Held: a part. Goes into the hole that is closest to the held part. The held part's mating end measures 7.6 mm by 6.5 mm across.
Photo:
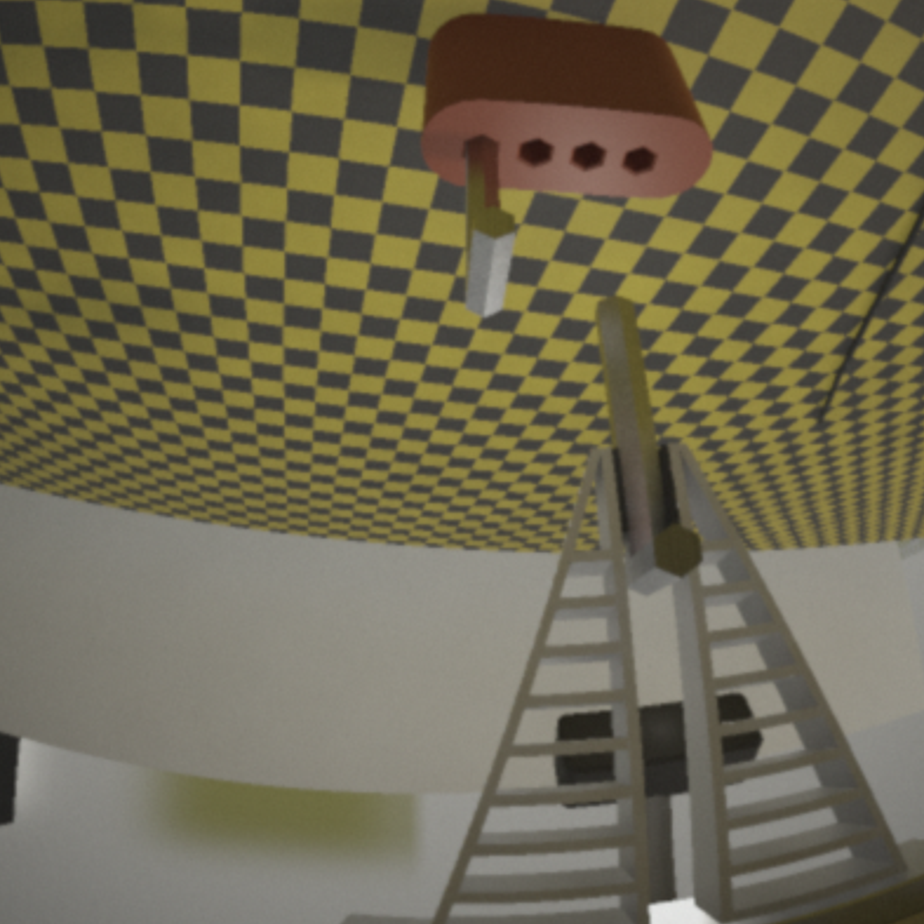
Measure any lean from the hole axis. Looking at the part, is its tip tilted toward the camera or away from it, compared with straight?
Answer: toward
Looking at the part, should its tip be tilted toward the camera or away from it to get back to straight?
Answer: away
